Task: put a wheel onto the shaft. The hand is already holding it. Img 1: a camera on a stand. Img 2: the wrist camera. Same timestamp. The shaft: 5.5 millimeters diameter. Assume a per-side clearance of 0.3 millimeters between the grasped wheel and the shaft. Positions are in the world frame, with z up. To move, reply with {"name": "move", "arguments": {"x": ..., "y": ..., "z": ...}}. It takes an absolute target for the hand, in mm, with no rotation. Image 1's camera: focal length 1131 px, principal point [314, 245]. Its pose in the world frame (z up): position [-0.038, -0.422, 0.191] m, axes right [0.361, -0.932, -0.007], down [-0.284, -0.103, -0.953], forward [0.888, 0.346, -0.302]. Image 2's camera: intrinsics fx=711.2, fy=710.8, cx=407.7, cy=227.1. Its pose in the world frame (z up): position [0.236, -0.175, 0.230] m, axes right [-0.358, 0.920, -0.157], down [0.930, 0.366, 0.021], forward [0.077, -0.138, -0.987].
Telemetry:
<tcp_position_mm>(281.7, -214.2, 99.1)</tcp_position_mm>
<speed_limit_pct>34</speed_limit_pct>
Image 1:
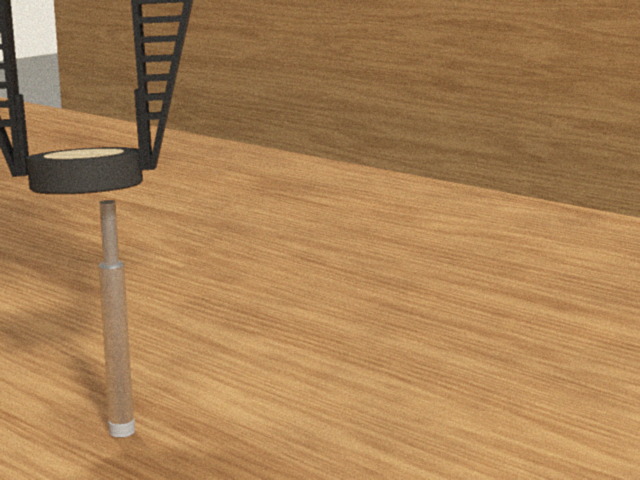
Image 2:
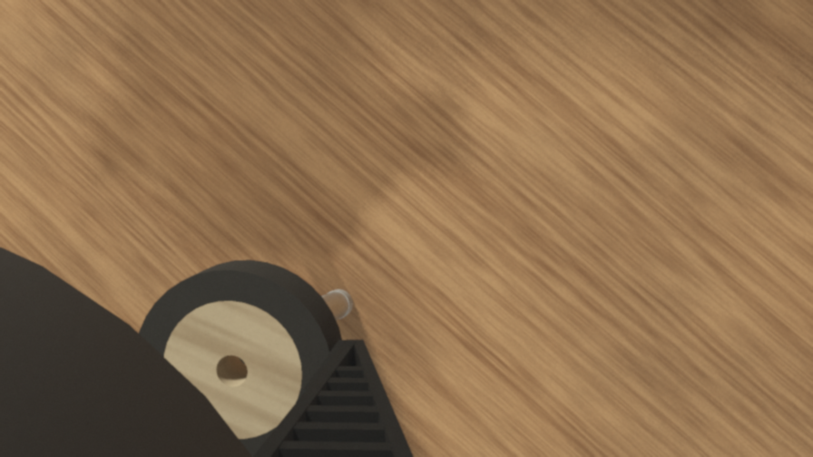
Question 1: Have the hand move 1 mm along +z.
{"name": "move", "arguments": {"x": 281.7, "y": -214.2, "z": 100.1}}
